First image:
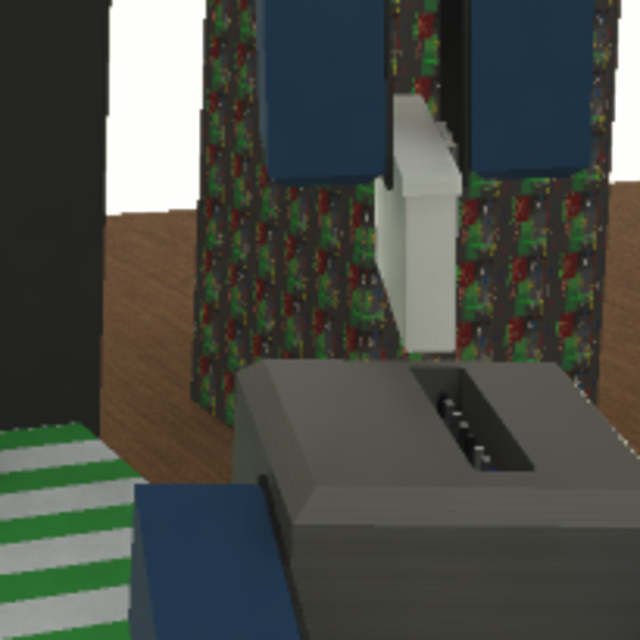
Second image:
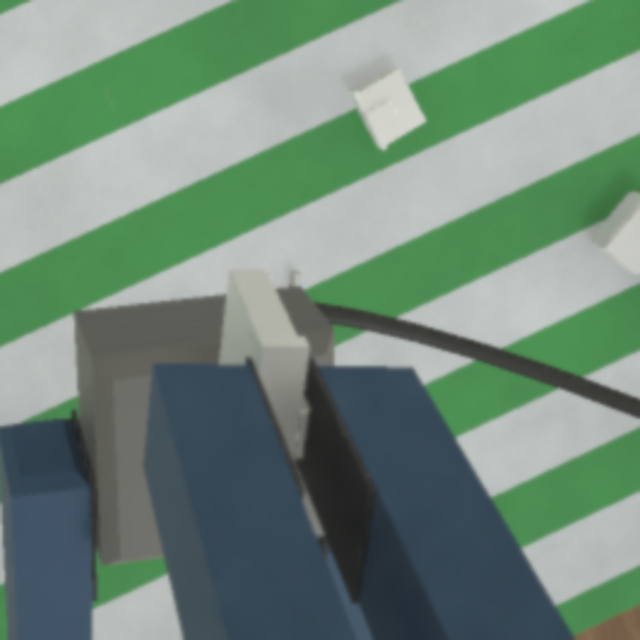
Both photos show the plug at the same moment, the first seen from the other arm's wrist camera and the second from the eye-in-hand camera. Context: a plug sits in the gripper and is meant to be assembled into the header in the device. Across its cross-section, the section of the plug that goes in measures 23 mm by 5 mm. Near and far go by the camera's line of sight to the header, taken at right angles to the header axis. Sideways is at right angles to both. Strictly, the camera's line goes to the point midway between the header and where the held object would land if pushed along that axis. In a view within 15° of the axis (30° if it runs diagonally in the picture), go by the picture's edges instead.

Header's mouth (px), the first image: (468, 415)
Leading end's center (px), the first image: (413, 303)
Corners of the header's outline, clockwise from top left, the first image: (408, 366), (463, 366), (538, 471), (474, 471)
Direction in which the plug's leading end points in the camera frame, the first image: [0.07, 0.96, 0.25]
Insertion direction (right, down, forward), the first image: [-0.02, 0.98, 0.18]
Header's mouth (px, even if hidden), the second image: (237, 451)
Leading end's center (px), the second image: (239, 344)
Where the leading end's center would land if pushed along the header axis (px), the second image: (230, 329)
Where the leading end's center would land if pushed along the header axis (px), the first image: (411, 340)

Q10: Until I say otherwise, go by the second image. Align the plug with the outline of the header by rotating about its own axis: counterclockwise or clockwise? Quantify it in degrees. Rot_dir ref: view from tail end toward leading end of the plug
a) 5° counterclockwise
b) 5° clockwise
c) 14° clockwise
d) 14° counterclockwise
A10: a

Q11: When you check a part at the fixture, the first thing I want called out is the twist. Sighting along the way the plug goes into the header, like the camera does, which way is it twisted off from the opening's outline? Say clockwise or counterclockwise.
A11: clockwise

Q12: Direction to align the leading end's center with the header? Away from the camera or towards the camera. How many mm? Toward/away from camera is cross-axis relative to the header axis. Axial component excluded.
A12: Away, 17.3 mm

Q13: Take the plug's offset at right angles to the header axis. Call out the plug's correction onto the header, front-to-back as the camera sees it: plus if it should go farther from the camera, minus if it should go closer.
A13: +17.3 mm

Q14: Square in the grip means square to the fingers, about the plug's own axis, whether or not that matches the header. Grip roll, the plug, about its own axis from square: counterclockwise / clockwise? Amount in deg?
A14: 0°

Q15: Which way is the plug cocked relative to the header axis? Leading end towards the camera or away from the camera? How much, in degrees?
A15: Towards, 2°

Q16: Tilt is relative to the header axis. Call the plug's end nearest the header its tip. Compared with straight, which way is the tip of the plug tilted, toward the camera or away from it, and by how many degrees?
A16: Toward the camera, 2°

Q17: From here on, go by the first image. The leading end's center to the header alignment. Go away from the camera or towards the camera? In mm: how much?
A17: Towards, 17.9 mm

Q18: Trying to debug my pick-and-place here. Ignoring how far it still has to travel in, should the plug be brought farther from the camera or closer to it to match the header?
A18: Closer
